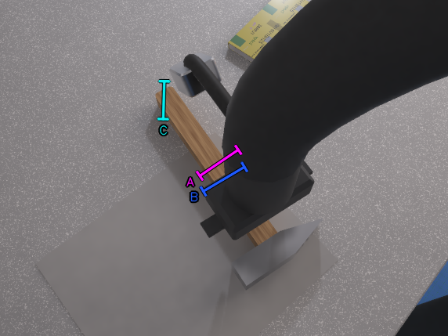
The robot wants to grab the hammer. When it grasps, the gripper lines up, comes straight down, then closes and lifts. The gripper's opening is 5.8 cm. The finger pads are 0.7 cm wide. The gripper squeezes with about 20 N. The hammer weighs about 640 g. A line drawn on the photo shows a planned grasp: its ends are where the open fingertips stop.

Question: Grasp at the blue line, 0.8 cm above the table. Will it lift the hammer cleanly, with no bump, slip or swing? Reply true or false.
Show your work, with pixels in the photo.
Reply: Open fingertips: (203, 191) and (244, 166)
Way in: clear.
The fingers overlap it by 1.4 cm from their tips.
Width at the pads: 2.5 cm
Once gripped, the pads press on it head-on.
Weight: about 640 g
Center of mass: (264, 242), 9.2 cm horizontally from the middle of where it's gripped
That's more twist than the pads can resist.
Answer: false
